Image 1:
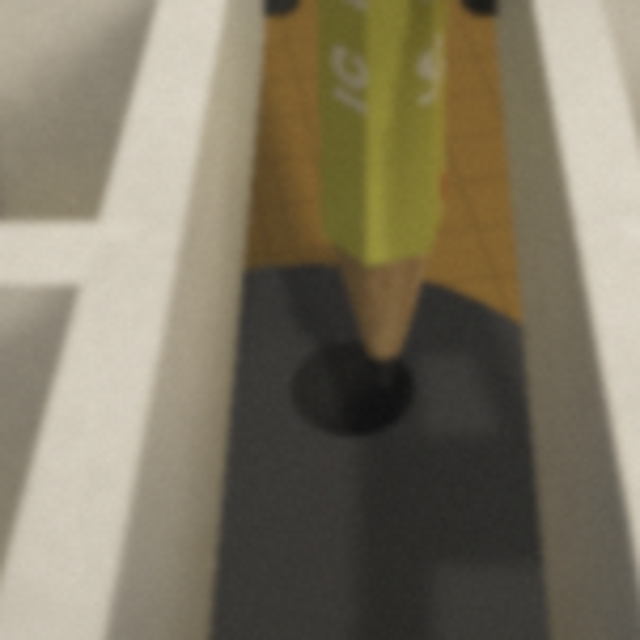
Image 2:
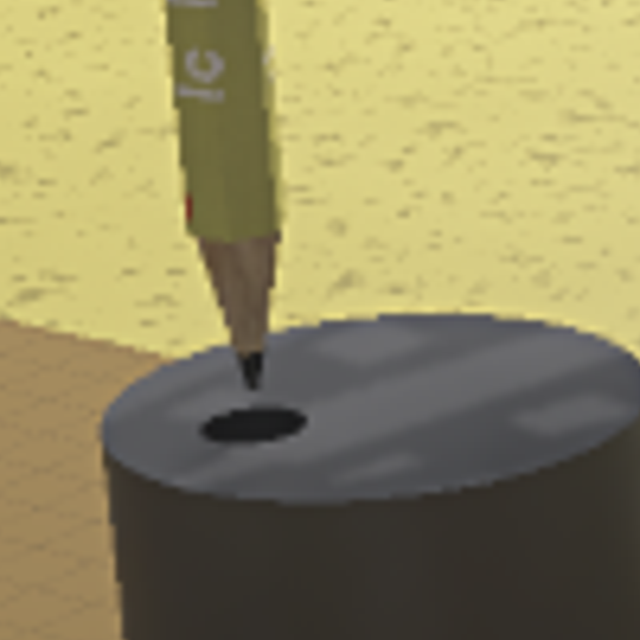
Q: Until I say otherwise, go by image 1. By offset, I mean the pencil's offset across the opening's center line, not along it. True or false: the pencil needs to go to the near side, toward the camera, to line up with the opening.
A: False

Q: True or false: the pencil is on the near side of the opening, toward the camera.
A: True

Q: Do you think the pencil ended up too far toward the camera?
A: Yes

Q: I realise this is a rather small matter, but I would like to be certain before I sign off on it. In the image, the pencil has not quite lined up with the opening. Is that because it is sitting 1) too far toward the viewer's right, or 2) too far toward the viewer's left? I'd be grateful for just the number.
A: 1

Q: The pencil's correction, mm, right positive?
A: -2.8 mm
